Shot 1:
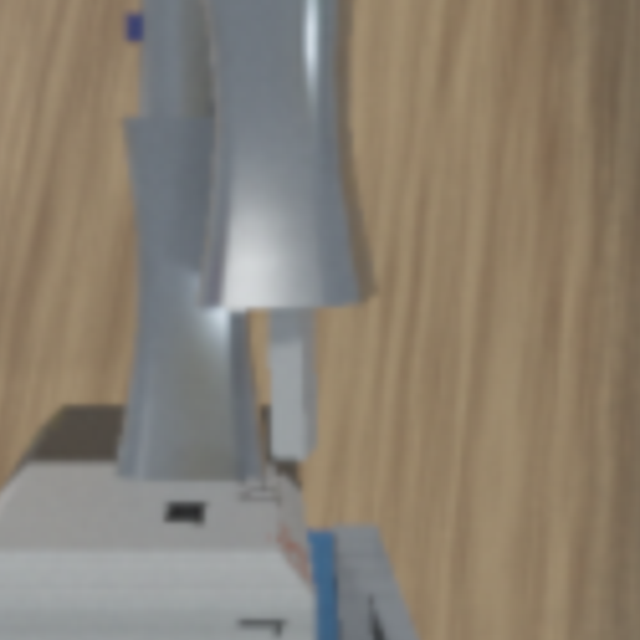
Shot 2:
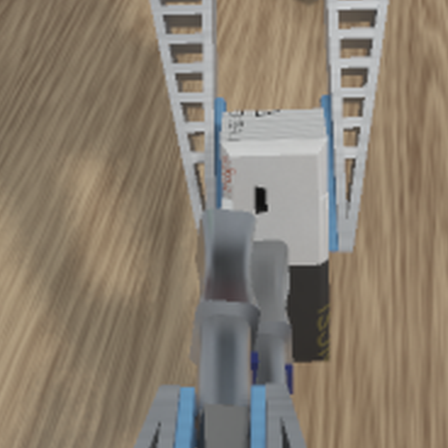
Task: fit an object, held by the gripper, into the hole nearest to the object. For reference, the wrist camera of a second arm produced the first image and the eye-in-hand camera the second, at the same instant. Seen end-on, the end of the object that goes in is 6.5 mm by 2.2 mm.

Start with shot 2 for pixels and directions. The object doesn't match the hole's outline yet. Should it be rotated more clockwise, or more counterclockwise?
It should be rotated more counterclockwise.
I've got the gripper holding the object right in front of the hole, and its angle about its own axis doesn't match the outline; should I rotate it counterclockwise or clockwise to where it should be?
Rotate it 10° counterclockwise.
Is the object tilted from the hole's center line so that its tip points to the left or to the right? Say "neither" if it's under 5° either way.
neither
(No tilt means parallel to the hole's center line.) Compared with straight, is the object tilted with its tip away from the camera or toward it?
It's tilted with its tip toward the camera.
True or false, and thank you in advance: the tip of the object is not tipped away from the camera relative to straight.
True
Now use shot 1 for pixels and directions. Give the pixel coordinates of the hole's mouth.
(185, 512)
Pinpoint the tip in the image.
(295, 453)
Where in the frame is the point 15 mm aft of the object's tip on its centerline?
(287, 221)
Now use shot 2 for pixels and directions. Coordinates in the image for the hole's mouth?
(260, 200)
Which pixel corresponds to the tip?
(225, 210)
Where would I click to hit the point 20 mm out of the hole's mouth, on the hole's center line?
(260, 258)
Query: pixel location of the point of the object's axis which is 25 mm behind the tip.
(224, 294)
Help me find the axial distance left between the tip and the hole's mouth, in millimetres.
3.8
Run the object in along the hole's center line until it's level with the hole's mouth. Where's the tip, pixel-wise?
(226, 200)
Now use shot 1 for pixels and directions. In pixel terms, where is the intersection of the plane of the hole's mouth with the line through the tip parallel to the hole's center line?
(295, 513)
